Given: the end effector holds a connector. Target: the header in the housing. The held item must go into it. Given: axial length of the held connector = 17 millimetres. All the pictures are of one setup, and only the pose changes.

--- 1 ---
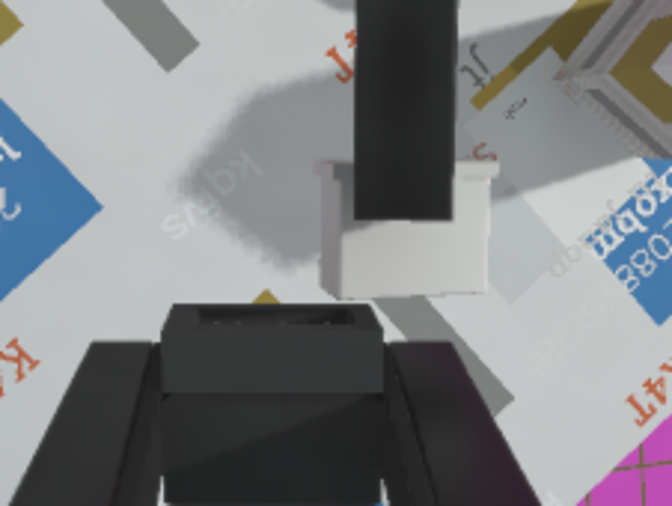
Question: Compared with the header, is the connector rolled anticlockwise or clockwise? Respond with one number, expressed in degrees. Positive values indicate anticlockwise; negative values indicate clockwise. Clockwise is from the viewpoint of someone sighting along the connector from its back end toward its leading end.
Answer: +12
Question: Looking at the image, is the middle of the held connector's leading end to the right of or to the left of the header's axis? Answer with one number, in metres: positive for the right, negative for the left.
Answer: +0.017
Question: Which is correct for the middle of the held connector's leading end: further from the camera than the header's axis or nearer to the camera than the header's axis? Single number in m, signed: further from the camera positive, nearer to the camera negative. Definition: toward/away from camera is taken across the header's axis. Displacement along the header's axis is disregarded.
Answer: +0.003
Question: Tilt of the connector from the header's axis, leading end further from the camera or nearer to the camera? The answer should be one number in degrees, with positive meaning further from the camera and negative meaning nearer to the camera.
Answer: 0
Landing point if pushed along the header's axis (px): (402, 314)

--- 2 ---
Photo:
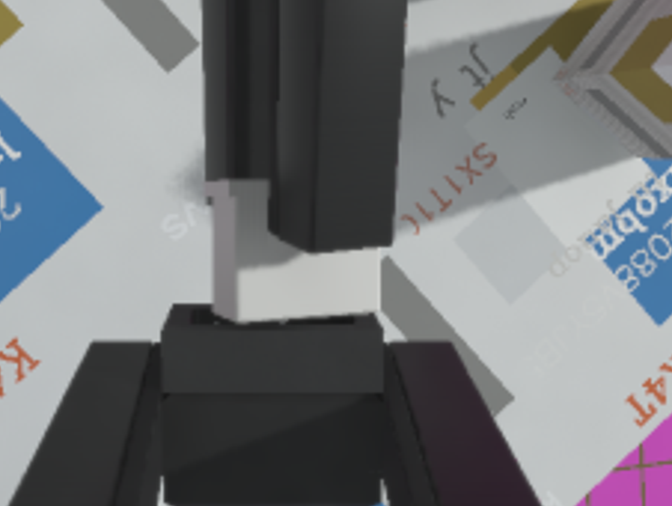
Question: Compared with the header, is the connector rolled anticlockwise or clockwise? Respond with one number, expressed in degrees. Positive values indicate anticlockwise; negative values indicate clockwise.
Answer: +24
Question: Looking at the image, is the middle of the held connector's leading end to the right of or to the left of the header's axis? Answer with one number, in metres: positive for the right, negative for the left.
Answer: +0.003
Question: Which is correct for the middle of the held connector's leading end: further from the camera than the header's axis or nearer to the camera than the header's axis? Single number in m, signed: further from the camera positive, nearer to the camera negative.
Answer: -0.002
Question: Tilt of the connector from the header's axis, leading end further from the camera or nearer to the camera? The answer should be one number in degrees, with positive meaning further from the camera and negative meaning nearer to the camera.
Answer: -5
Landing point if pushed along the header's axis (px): (296, 319)

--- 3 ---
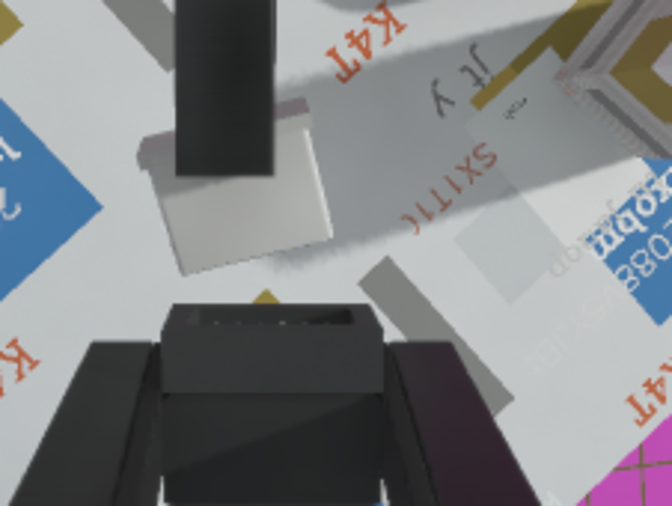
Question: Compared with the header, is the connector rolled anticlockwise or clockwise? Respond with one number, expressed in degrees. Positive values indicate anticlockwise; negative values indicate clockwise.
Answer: 0
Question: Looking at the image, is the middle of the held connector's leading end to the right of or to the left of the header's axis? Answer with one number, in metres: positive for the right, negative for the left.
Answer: -0.002
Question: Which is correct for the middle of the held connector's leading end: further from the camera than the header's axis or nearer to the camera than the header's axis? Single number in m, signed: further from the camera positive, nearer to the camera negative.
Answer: +0.003
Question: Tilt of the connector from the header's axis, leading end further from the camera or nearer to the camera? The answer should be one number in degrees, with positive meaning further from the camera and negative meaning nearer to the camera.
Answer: +14
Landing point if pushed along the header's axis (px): (256, 310)

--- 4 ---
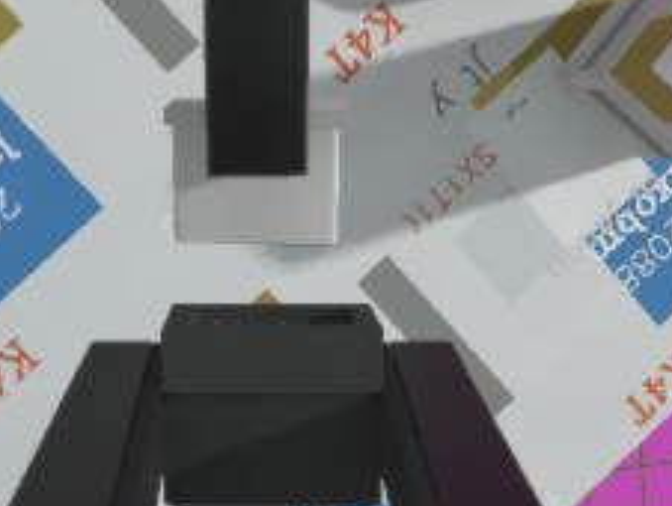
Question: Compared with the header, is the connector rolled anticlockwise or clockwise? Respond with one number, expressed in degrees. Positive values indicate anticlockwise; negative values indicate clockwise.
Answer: -5
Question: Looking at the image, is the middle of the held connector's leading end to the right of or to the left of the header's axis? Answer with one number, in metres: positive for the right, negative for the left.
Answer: -0.002
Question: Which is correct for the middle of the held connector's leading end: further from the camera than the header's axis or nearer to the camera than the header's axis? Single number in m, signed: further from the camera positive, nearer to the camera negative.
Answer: 0.000
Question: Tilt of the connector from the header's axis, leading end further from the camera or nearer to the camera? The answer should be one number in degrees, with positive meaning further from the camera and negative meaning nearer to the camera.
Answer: +9
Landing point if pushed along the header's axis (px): (257, 315)

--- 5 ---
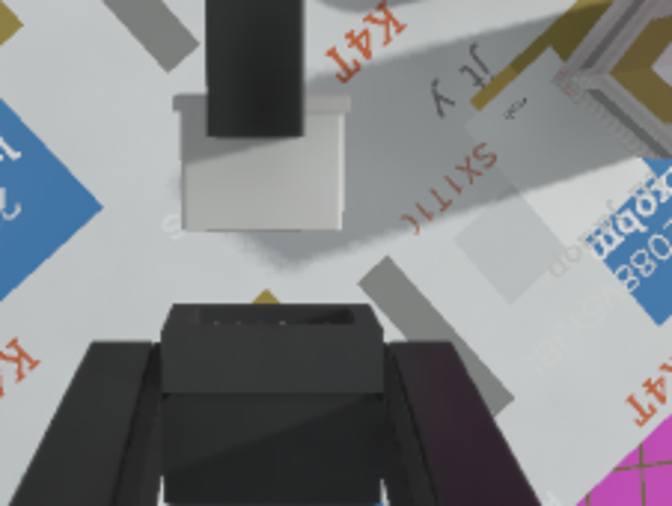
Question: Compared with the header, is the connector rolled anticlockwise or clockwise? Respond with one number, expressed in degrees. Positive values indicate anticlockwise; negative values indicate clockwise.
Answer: -1
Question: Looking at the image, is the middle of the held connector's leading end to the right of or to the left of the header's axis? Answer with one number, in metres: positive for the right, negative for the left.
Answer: -0.001
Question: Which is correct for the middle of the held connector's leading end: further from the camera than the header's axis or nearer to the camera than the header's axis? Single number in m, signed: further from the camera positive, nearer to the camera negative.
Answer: +0.002
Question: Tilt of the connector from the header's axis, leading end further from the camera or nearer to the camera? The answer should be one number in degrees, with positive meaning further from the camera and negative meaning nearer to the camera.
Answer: +3
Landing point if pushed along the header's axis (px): (262, 312)

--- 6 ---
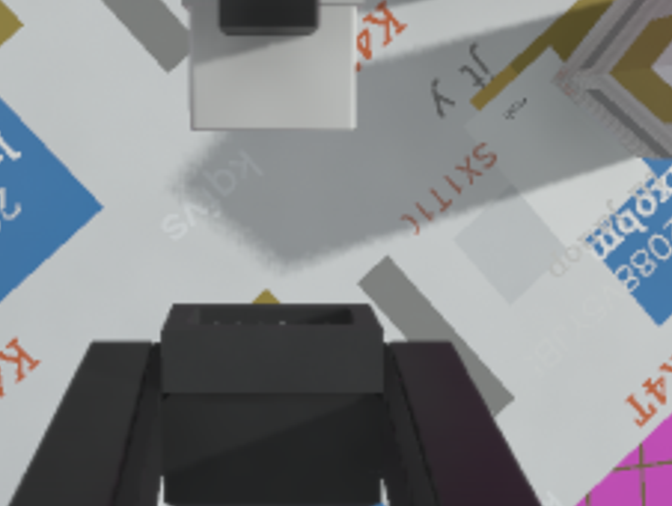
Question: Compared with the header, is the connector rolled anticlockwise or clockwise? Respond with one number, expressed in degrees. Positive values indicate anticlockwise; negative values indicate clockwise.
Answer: 0
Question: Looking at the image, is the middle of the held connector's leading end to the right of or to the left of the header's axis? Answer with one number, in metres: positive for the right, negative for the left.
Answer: 0.000
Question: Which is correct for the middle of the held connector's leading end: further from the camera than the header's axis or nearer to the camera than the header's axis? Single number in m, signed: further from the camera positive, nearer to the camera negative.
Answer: 0.000
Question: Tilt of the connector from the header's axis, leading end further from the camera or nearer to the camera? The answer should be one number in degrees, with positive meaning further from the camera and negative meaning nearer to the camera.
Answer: 0
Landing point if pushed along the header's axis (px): (271, 315)

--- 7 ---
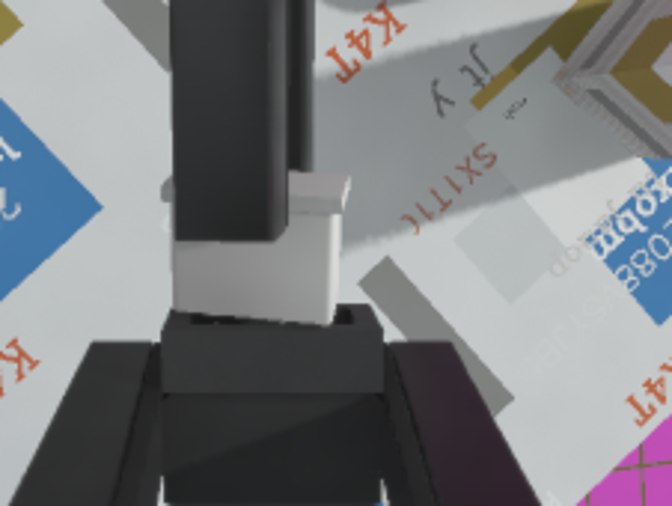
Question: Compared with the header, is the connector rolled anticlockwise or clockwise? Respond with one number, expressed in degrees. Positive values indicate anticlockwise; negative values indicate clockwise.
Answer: -11
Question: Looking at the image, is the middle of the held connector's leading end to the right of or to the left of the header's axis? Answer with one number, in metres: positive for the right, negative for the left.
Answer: -0.002
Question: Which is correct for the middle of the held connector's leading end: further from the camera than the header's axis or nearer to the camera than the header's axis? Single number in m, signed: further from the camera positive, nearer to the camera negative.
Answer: 0.000
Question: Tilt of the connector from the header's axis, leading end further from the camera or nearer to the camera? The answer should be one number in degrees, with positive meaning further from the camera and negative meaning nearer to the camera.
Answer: +14
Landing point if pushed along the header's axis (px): (256, 316)

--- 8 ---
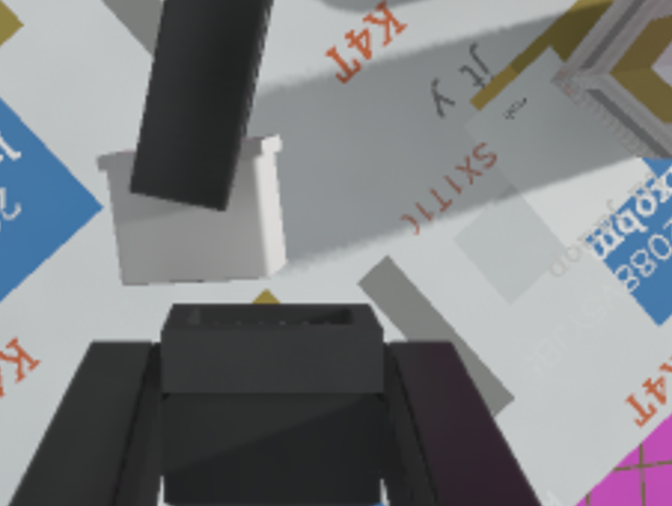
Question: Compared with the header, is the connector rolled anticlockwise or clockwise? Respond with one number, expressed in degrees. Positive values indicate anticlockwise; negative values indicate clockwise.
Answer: -16
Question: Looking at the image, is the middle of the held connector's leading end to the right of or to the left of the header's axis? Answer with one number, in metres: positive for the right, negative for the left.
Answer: -0.009
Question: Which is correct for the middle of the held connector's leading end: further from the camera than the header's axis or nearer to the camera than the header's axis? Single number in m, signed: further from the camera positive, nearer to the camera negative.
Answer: +0.001
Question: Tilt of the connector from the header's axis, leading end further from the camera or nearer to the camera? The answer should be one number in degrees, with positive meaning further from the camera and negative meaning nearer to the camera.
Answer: 0
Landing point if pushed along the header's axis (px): (205, 314)
